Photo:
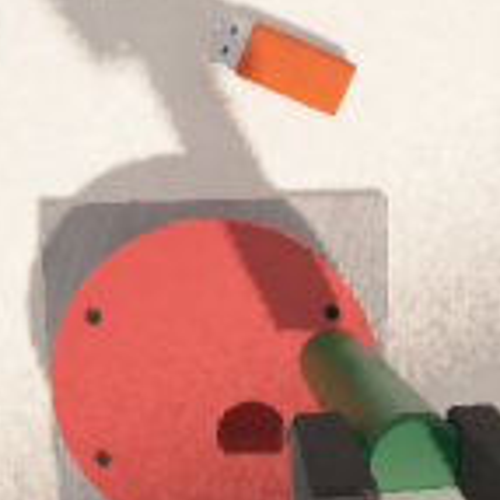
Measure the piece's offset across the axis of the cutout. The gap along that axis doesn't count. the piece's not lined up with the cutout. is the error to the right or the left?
to the right
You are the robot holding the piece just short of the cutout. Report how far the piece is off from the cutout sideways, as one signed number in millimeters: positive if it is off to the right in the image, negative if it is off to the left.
+24.5 mm
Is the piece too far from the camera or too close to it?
Too close to the camera, by 19.0 mm.
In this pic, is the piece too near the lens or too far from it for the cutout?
Too near
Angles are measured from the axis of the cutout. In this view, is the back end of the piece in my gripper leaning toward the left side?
No
